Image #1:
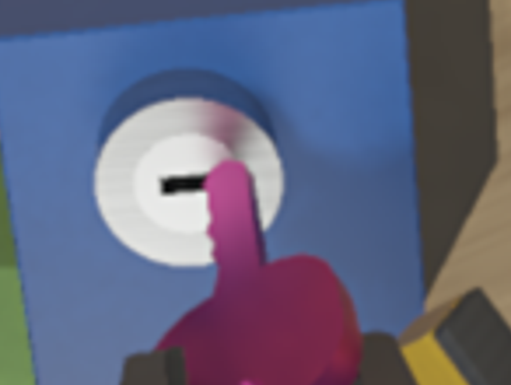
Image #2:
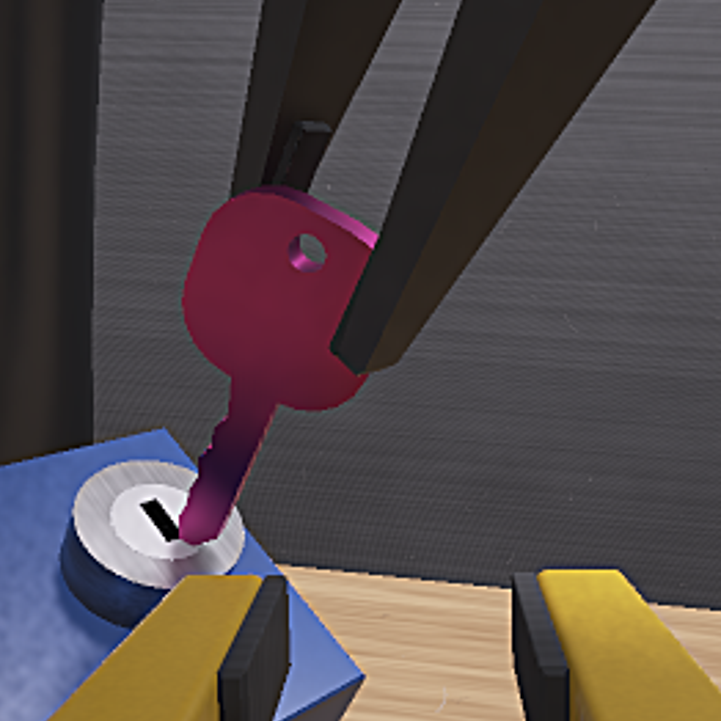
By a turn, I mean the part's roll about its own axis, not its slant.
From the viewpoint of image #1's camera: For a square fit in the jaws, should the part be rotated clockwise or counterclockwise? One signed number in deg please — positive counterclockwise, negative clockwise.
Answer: -28.0
